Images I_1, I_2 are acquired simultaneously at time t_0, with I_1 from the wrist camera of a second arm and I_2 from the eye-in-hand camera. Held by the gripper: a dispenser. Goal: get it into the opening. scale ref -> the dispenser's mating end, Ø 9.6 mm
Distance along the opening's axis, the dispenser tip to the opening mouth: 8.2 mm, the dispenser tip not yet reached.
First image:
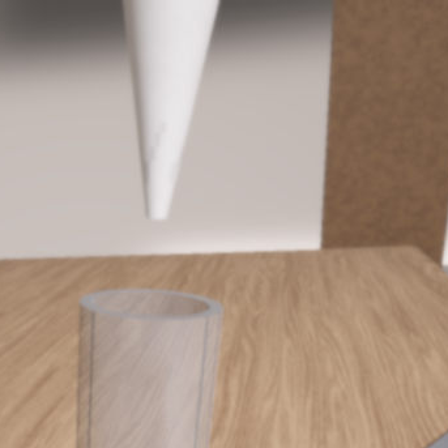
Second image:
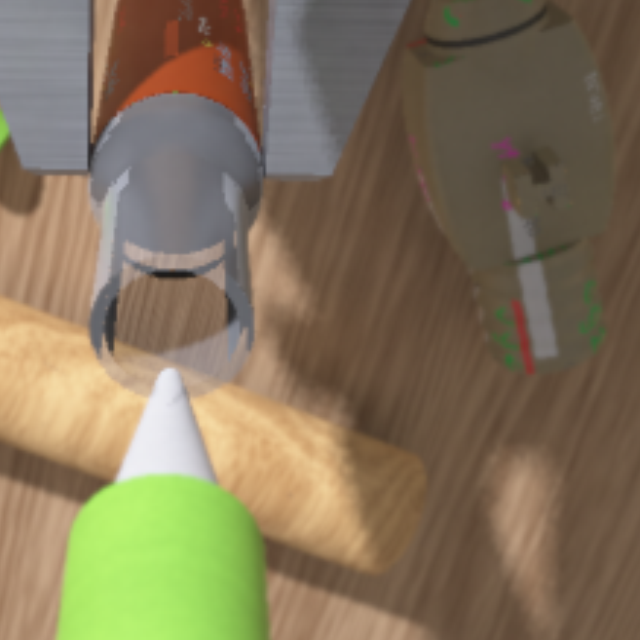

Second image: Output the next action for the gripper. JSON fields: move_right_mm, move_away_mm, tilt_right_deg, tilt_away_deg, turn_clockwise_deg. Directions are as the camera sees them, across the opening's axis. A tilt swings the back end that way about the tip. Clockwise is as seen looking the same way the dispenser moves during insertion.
{"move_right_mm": 0.0, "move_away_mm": 0.0, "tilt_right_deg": 0, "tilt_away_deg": 0, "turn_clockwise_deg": 0}
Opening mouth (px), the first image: [150, 303]
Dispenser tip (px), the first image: [156, 217]
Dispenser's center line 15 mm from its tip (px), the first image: [167, 40]
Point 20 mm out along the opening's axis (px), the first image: [165, 81]
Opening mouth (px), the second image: [171, 330]
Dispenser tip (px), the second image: [170, 378]
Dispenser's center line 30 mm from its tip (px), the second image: [164, 619]
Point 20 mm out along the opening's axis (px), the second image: [168, 458]
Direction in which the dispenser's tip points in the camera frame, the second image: [0.09, -0.51, 0.86]
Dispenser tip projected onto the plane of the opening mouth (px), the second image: [171, 330]
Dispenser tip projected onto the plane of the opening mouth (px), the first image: [150, 303]
